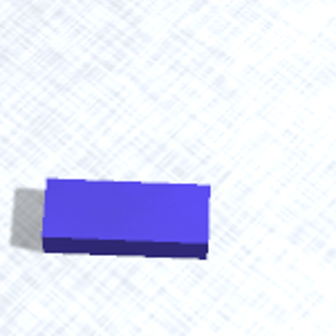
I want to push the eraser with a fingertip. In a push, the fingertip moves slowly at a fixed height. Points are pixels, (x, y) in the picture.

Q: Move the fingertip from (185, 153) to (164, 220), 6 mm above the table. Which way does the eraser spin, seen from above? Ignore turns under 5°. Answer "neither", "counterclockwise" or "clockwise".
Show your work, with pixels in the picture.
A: In the picture, it goes mostly down.
The center of mass is at (126, 218).
The push's line passes right of the center of mass.
Pushing down, right of the center of mass, turns it clockwise.
Answer: clockwise
